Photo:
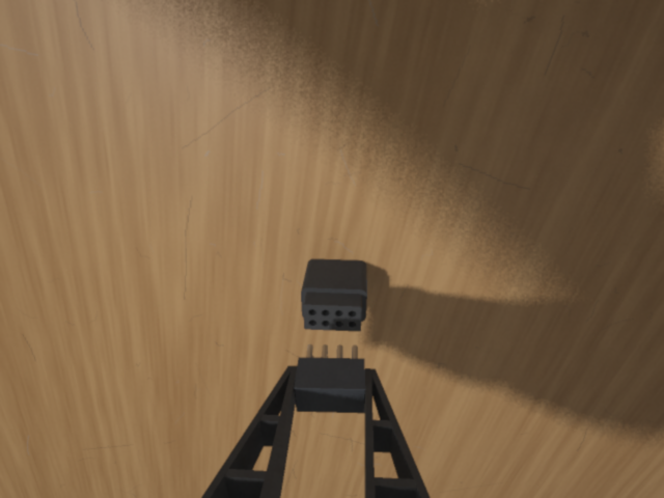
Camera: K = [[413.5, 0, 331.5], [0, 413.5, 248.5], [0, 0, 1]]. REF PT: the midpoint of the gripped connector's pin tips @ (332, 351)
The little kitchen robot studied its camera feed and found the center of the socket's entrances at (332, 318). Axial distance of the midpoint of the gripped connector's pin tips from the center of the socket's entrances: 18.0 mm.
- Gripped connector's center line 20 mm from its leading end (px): (330, 400)
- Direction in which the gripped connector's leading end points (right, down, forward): [0.04, -0.53, 0.84]
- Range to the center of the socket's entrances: 16.1 cm
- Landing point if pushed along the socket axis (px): (335, 318)

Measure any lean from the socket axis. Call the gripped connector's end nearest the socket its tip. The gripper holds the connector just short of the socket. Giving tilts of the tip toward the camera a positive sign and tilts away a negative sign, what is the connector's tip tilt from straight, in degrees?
+3°

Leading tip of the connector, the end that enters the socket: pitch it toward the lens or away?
Away

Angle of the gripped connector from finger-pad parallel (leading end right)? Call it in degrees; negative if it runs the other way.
-1

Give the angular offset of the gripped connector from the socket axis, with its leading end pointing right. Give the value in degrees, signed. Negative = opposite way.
-2

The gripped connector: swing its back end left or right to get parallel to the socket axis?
Left
